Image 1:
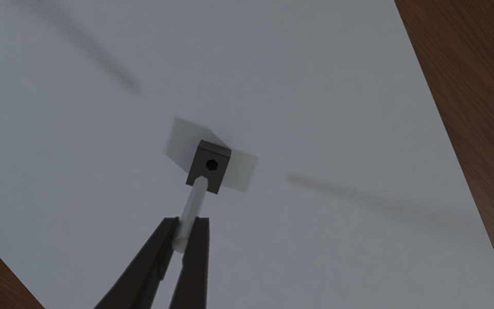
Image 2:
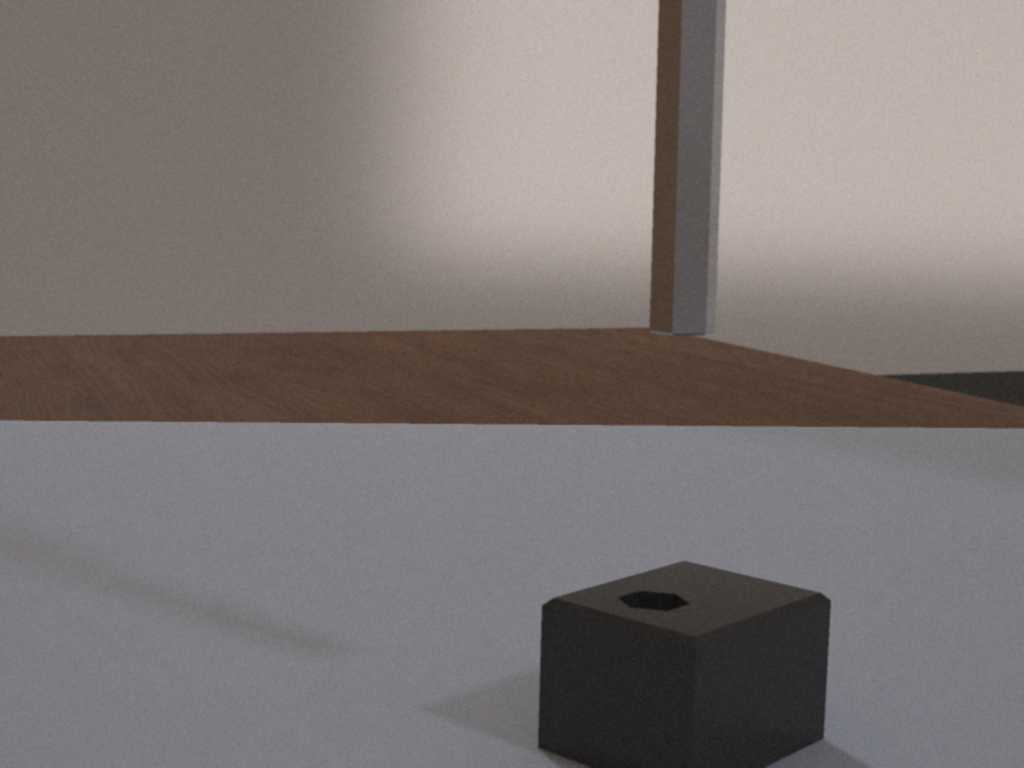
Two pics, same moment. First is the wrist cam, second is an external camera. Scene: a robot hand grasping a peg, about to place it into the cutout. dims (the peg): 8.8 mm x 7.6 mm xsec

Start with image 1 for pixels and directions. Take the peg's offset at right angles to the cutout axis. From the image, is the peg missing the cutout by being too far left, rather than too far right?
Yes
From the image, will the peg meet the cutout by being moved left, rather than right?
No
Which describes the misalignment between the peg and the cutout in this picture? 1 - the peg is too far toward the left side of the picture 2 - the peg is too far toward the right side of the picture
1
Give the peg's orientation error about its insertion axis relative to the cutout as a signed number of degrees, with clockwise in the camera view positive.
-20°
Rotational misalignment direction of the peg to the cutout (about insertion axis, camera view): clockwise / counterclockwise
counterclockwise
